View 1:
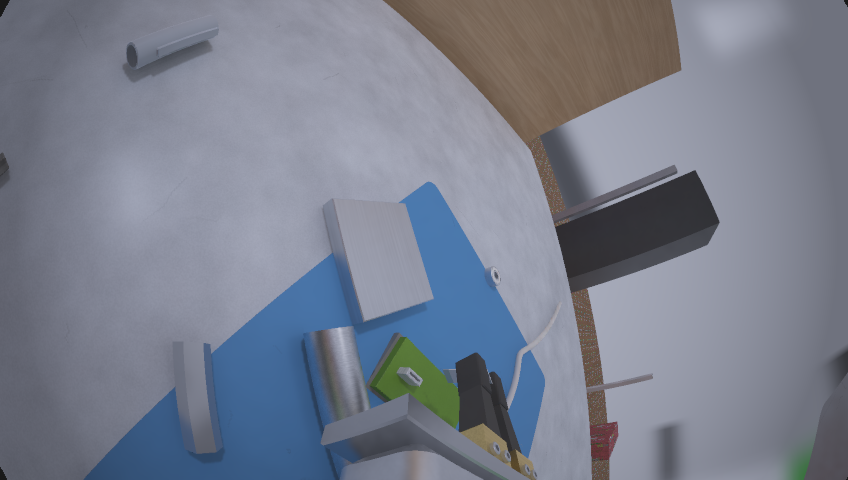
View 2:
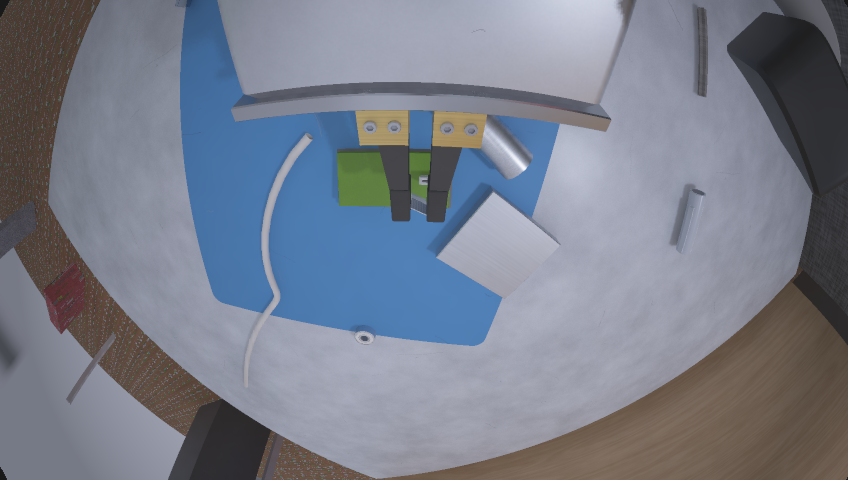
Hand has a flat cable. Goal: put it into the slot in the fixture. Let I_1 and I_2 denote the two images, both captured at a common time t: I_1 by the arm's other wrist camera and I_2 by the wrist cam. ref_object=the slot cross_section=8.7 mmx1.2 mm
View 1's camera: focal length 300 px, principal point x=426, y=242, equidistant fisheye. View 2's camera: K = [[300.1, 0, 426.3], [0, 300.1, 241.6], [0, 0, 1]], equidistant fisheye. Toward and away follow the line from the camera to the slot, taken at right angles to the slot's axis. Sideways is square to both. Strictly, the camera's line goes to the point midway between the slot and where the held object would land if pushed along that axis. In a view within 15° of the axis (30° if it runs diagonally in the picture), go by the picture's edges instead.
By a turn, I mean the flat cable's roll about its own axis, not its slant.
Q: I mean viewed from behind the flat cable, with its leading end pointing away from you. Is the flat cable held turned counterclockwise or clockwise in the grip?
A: clockwise

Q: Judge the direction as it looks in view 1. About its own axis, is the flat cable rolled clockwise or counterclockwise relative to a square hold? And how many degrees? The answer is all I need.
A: clockwise, 24°

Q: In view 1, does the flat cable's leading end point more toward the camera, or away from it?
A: away

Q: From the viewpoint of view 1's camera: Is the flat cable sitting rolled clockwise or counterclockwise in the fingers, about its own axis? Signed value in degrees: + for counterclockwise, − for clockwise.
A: -24

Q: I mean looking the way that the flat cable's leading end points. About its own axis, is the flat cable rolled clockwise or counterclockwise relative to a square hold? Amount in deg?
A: clockwise, 24°
